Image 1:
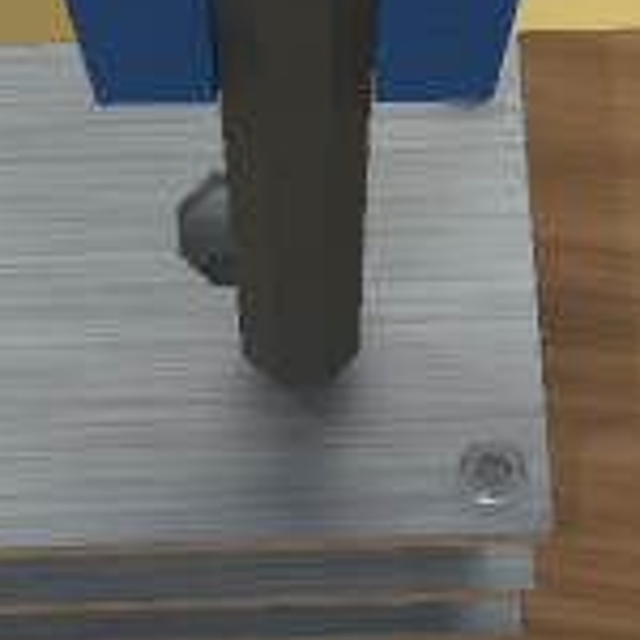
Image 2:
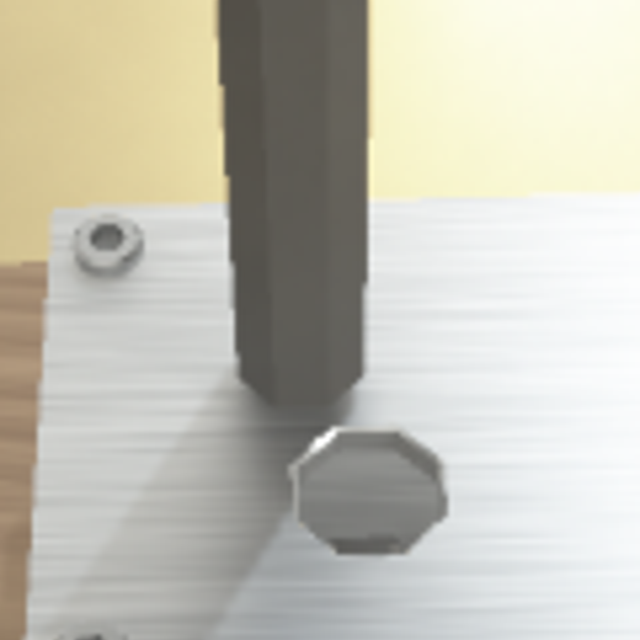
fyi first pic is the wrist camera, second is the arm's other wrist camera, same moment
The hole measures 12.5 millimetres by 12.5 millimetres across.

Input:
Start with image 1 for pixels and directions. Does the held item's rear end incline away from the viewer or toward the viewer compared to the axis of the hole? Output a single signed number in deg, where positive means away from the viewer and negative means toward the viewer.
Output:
0
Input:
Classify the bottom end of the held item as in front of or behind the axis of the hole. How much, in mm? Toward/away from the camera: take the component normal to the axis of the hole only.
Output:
in front, 13 mm
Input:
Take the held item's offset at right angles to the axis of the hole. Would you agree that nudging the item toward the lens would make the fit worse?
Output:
Yes
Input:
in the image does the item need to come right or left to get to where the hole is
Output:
left
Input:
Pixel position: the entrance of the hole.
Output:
(241, 226)
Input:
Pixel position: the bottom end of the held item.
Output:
(300, 333)
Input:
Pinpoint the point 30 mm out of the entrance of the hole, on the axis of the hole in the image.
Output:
(228, 68)
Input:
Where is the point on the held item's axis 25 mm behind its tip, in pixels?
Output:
(297, 215)
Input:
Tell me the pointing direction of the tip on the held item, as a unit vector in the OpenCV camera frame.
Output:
[-0.01, 0.37, 0.93]
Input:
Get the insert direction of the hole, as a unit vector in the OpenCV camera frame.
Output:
[-0.01, 0.38, 0.93]
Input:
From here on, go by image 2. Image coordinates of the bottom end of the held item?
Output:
(301, 359)
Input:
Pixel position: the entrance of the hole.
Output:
(369, 489)
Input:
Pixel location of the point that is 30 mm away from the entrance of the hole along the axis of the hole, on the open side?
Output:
(374, 272)
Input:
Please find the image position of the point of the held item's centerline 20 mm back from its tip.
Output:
(298, 213)
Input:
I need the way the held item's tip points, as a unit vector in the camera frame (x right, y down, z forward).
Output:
[-0.01, 0.63, 0.78]
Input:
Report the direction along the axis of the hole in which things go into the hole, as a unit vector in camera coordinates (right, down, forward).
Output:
[-0.01, 0.62, 0.78]
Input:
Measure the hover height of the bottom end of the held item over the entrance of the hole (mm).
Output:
2 mm
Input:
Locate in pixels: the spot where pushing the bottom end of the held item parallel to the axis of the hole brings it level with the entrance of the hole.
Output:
(301, 372)
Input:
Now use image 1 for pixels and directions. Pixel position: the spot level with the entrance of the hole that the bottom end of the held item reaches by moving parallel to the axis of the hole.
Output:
(300, 341)
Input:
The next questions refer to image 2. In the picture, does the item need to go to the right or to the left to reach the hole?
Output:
It needs to go to the right.
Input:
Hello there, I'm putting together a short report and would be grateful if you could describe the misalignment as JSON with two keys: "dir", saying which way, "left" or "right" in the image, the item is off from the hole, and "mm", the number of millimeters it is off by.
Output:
{"dir": "left", "mm": 6}
